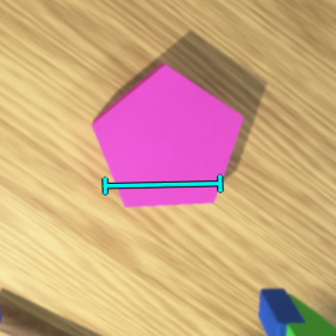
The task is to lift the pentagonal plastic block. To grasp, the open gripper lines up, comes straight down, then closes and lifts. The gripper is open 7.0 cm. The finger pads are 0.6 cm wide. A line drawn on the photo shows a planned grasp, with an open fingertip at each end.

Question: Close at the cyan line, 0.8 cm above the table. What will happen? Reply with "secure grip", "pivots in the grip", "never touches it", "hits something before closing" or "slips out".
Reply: secure grip
